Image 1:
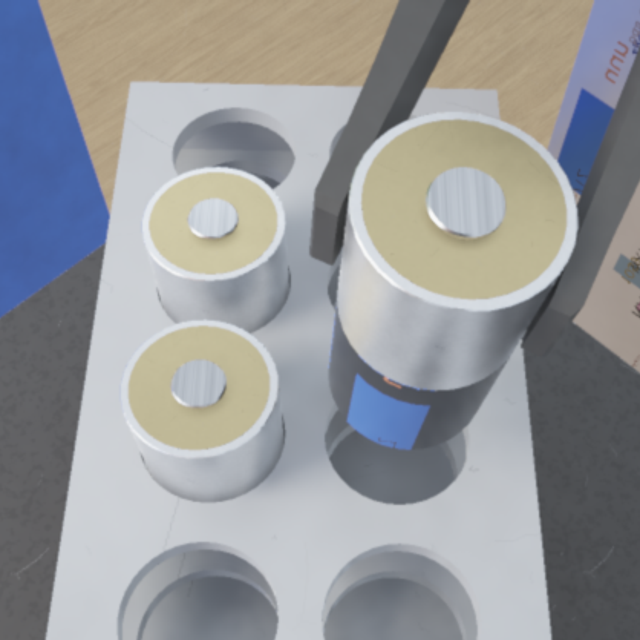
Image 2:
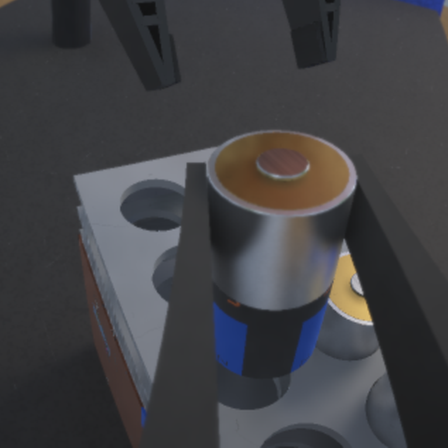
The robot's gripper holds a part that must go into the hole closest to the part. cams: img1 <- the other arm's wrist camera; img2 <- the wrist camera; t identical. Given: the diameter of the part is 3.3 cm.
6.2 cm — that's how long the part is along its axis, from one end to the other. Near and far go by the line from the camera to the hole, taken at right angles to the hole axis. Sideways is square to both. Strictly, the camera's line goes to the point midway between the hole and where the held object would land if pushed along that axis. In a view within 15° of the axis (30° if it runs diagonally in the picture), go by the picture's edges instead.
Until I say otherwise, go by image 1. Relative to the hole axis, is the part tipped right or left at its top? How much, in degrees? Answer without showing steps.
Right, 4 degrees

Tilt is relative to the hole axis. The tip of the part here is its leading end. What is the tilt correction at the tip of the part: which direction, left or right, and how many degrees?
Right, 4°

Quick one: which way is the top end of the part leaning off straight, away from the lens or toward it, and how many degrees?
Toward the lens, 6°

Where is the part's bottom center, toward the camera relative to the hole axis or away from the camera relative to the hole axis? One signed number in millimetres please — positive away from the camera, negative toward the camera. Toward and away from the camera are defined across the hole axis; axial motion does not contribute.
2

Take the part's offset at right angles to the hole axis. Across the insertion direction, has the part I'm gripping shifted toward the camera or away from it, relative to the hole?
It has shifted away from the camera.
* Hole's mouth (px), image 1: (397, 436)
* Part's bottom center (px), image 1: (406, 375)
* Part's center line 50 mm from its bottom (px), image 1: (450, 247)
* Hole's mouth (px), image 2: (245, 365)
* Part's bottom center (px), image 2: (261, 333)
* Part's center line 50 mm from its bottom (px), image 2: (278, 205)
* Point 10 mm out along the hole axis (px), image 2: (250, 352)
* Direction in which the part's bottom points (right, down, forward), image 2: [0.03, 0.89, 0.46]
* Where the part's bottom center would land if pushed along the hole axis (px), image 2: (247, 370)
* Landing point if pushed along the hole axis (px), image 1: (397, 429)

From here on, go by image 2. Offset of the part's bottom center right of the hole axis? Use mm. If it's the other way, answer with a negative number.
1

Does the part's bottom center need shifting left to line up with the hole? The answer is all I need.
Yes

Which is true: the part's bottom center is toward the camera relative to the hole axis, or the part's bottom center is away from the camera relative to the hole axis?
Toward

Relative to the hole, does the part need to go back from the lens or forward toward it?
Back from the lens, 2 mm.
